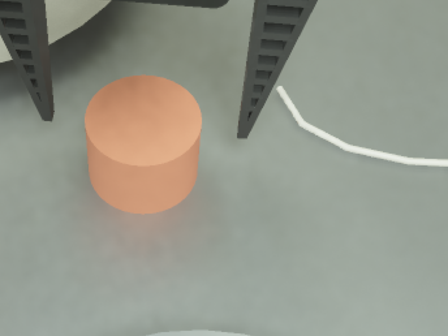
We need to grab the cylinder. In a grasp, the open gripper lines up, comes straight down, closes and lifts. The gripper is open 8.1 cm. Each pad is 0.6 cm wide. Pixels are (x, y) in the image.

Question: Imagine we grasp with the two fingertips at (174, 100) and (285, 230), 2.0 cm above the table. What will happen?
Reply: A finger hits the cylinder on the way in.
